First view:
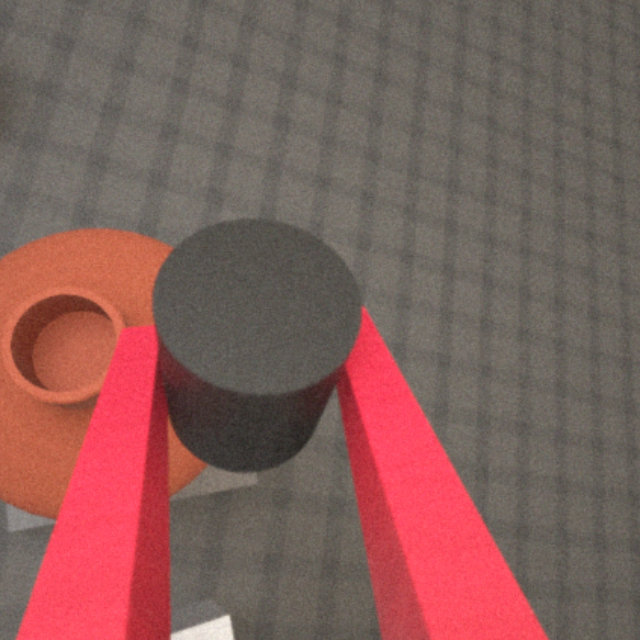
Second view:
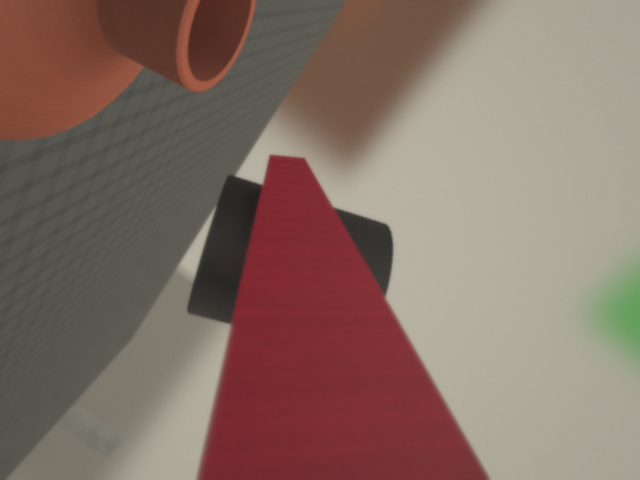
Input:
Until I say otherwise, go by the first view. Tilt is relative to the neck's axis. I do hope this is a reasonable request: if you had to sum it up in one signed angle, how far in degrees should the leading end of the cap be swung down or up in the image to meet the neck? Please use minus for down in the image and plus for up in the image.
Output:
+18°
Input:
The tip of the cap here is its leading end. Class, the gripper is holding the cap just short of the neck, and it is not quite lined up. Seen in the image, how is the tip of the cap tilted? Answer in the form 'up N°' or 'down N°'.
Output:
down 18°
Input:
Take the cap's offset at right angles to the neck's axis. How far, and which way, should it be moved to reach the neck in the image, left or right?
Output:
32.2 mm left
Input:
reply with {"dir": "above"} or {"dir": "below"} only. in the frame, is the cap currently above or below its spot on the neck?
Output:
{"dir": "below"}
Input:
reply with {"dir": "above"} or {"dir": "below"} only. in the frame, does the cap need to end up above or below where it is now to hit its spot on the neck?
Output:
{"dir": "above"}
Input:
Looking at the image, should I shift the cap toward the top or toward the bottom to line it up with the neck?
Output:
Shift it toward the top of the image.
